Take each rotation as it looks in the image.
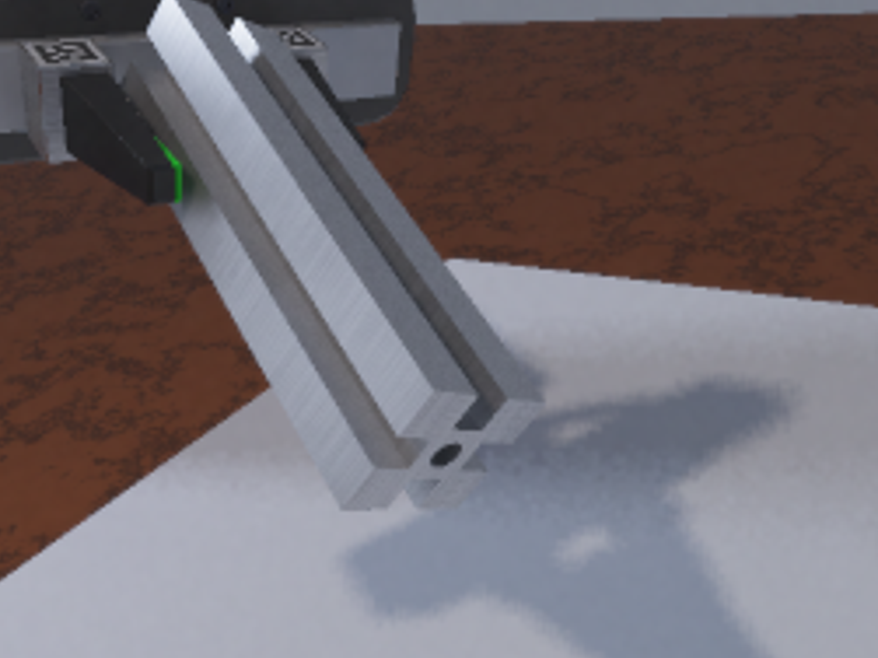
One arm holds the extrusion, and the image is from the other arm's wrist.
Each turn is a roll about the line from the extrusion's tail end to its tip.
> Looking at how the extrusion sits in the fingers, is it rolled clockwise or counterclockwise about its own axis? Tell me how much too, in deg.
24° clockwise

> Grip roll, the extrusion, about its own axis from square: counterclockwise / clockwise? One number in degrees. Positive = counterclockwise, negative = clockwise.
-24
